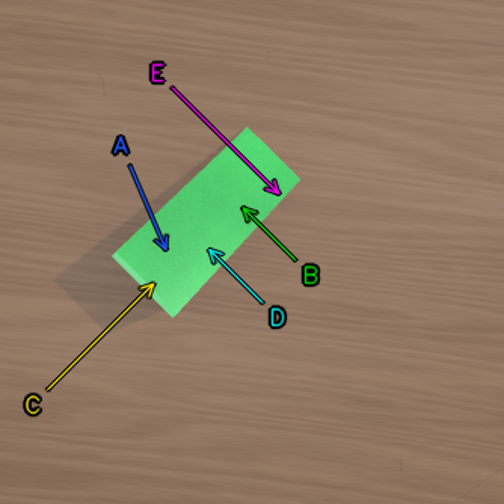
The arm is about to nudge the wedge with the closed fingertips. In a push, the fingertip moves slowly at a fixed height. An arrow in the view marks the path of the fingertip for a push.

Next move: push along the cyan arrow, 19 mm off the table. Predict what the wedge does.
It slides along with almost no turn.
